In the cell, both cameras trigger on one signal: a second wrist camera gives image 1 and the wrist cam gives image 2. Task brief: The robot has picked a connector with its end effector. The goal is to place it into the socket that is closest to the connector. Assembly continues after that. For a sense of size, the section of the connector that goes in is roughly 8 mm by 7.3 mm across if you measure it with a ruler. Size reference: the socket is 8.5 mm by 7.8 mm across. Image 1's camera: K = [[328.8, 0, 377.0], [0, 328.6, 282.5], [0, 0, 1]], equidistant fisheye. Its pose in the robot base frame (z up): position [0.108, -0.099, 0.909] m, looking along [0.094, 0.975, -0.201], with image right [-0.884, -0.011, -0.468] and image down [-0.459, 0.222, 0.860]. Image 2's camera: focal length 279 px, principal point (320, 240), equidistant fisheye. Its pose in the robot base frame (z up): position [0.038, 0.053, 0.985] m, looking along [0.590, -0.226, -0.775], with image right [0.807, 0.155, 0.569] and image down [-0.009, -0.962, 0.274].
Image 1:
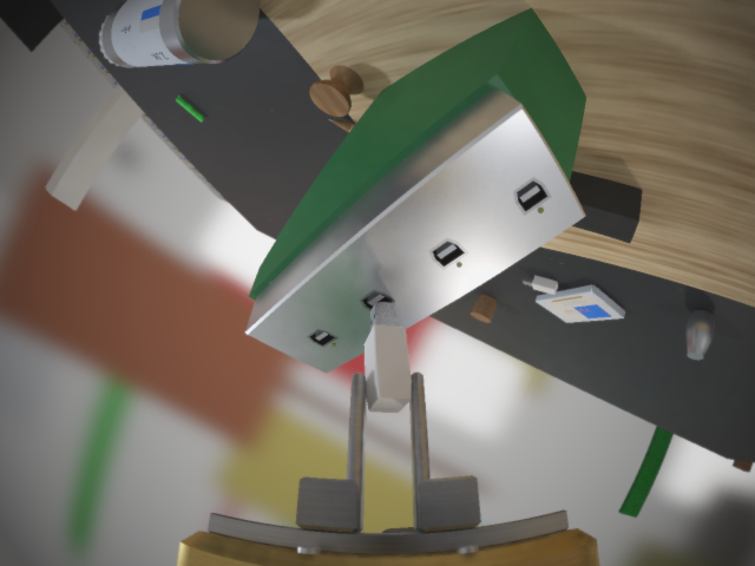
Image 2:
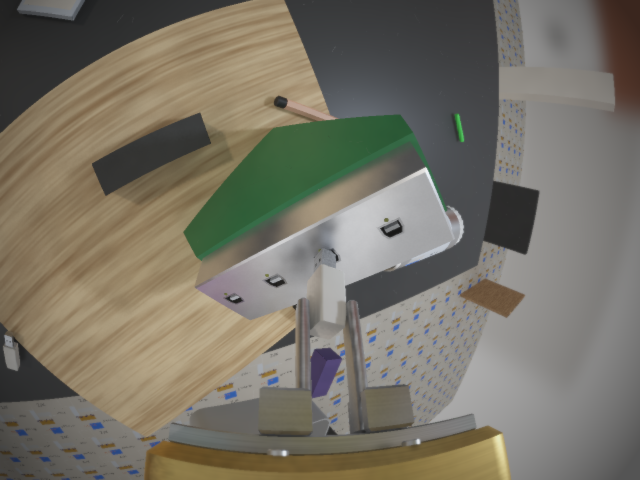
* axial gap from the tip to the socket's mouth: 1 mm
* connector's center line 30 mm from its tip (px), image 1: (387, 383)
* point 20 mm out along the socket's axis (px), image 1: (376, 348)

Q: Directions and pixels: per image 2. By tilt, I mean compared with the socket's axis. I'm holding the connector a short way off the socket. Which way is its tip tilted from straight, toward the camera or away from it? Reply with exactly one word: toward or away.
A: away

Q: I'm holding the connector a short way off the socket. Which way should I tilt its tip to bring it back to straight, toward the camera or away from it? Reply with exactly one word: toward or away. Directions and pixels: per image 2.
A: toward

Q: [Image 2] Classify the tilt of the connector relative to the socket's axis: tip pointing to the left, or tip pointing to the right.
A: right
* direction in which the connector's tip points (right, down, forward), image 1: [-0.05, -0.74, 0.67]
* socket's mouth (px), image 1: (375, 301)
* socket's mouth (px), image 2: (328, 258)
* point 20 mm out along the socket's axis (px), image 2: (331, 295)
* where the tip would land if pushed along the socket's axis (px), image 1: (382, 306)

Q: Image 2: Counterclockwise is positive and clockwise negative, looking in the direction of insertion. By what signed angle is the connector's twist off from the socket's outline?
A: +29°

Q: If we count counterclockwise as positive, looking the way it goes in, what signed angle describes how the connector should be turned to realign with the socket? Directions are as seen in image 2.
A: -29°

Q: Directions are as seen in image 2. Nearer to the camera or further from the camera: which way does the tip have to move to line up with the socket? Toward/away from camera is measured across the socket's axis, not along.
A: further

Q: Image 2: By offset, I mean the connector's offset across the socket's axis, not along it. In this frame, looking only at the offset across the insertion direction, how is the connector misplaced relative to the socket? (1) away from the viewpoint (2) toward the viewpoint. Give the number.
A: 2
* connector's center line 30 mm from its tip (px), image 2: (325, 313)

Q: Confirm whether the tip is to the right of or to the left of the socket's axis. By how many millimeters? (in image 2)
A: left, 2 mm

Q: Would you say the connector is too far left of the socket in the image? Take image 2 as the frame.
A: Yes
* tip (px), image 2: (325, 255)
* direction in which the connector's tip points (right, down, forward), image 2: [0.01, -0.68, 0.73]
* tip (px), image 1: (382, 308)
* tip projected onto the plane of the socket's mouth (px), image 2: (325, 254)
